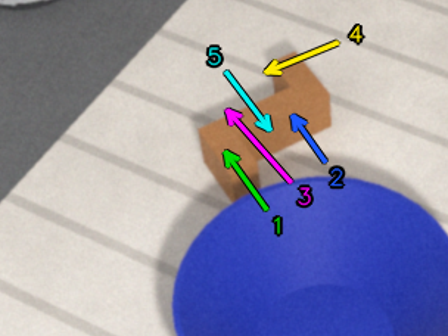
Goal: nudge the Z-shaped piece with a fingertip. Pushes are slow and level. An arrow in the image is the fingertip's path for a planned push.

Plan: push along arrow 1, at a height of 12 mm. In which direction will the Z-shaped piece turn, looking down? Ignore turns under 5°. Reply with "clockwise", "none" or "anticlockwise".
clockwise

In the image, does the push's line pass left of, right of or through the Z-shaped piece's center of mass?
Left of it

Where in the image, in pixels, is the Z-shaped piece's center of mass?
(266, 127)

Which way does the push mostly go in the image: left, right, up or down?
up
